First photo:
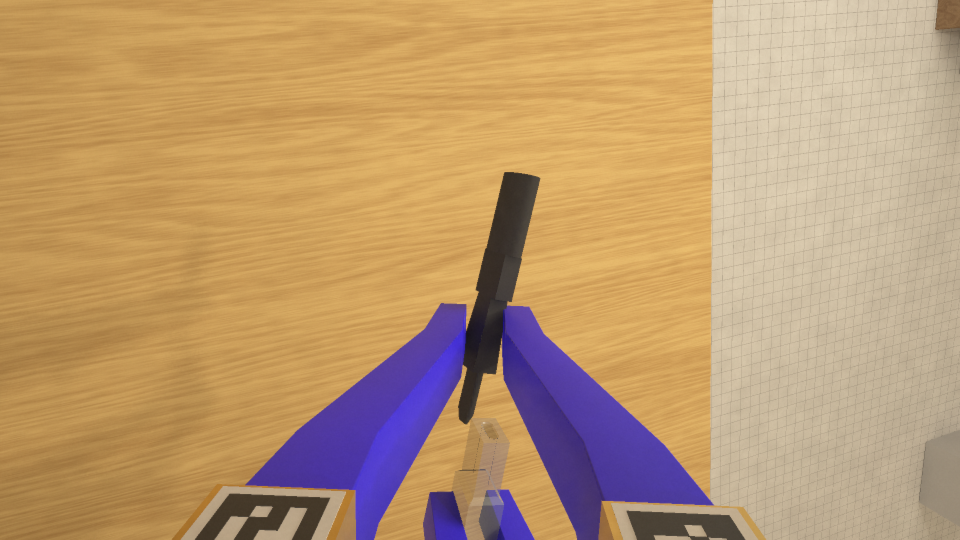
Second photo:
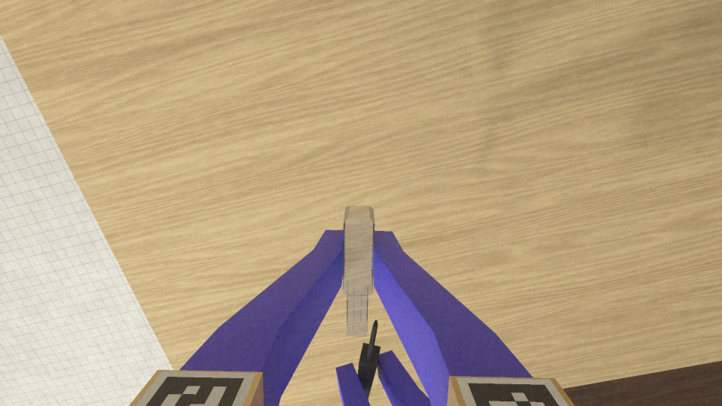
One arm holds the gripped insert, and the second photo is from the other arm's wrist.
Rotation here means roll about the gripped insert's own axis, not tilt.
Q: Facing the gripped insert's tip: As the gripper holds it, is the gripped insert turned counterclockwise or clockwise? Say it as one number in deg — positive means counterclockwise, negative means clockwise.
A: -28.3
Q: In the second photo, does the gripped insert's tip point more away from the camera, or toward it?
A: toward
